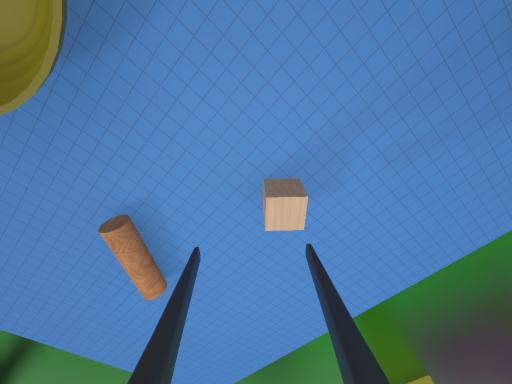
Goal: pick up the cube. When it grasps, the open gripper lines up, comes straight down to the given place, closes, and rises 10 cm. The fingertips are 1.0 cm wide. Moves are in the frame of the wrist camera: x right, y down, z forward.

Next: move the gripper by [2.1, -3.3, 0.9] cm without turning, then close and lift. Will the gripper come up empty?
No.

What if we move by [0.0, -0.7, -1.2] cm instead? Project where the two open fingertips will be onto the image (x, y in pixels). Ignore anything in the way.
[194, 244] and [310, 240]

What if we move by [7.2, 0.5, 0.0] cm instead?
[327, 260] and [431, 257]
